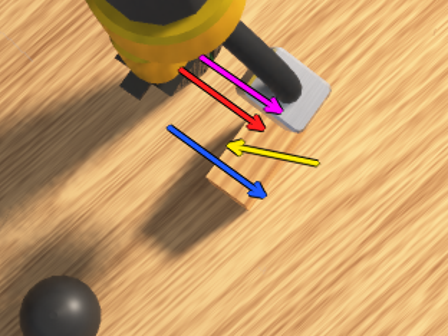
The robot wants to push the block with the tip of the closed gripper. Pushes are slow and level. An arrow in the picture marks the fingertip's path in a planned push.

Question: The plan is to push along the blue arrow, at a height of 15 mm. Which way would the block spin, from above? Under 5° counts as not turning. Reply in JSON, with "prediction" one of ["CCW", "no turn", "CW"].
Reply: {"prediction": "CCW"}
